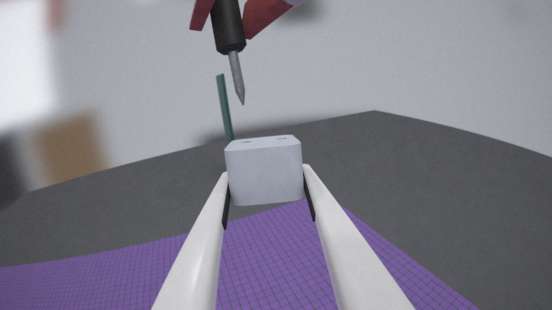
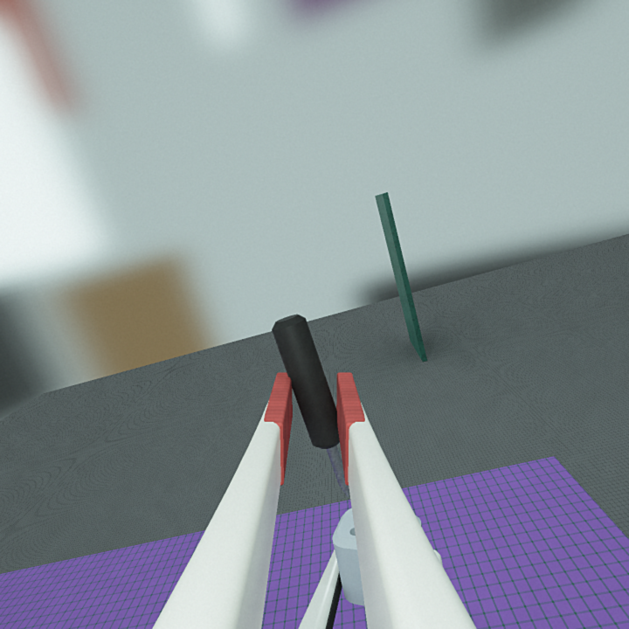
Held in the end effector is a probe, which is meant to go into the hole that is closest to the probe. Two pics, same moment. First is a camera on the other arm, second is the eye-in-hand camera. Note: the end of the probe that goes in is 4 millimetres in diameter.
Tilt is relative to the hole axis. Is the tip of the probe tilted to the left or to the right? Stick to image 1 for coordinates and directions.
The tip is tilted to the right.
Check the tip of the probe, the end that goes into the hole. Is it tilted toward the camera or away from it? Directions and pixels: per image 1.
Away from it
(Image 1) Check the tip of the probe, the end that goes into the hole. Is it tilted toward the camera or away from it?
Away from it
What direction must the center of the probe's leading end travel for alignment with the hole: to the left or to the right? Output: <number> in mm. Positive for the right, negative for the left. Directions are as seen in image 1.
-0.5
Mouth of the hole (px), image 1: [245, 142]
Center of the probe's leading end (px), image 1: [243, 105]
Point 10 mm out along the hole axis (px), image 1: [243, 118]
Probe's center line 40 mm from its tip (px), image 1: [225, 13]
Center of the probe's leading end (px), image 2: [348, 497]
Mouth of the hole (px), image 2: [355, 531]
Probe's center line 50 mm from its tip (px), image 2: [305, 371]
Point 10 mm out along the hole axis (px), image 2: [350, 507]
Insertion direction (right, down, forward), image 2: [0.20, 0.97, 0.12]
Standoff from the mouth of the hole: 15.1 mm
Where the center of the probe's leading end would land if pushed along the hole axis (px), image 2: [356, 534]
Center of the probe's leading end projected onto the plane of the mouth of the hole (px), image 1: [247, 142]
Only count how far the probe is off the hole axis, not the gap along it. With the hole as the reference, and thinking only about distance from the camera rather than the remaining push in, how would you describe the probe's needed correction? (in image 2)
Further from the camera
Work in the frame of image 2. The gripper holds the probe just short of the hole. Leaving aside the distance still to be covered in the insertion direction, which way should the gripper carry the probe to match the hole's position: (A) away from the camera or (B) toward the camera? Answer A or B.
A
